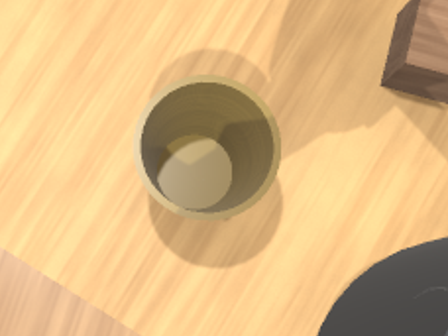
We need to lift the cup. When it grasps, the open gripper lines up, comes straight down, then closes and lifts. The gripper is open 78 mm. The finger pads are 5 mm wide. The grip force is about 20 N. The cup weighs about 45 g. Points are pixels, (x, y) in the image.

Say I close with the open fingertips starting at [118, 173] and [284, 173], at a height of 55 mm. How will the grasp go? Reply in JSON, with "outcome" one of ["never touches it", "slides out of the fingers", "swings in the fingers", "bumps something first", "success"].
{"outcome": "success"}
